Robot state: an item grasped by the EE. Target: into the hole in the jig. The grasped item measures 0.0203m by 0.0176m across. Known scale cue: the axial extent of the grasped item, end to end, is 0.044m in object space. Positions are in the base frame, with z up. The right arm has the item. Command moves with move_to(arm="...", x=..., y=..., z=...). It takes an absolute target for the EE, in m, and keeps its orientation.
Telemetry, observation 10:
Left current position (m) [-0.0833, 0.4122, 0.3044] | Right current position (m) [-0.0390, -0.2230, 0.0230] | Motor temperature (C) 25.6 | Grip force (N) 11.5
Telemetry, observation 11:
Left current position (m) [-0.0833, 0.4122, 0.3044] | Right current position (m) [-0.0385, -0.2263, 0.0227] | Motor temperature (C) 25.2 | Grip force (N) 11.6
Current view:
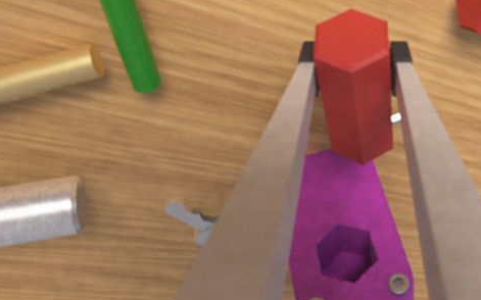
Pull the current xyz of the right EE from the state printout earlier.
[-0.0385, -0.2263, 0.0227]

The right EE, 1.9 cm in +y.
move_to(arm="right", x=-0.0385, y=-0.2073, z=0.0227)
